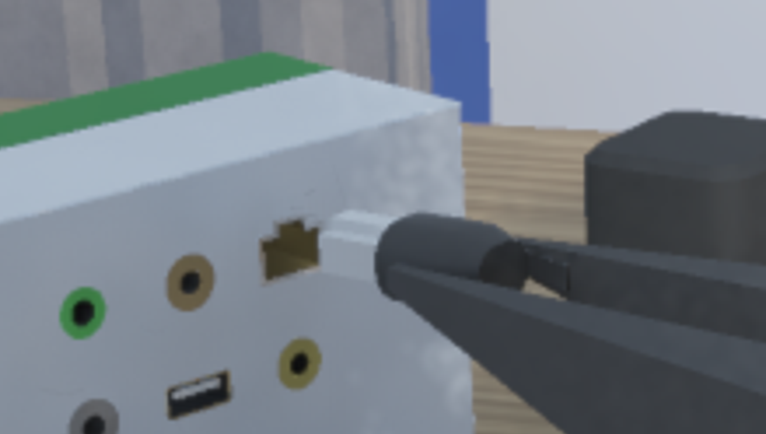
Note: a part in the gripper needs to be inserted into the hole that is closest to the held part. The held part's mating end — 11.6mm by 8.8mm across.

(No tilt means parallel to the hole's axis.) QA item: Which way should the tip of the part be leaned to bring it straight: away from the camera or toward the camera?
The tip should be leaned 7° away from the camera.
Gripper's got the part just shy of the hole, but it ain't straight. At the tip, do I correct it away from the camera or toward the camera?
Away
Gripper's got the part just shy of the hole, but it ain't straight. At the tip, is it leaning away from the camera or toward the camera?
Toward
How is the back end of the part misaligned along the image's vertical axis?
Tilted up
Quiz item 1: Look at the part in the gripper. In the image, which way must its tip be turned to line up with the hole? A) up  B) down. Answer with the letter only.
A
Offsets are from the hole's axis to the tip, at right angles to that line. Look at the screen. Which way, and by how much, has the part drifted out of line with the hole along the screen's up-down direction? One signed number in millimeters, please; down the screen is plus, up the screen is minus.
-4.2 mm
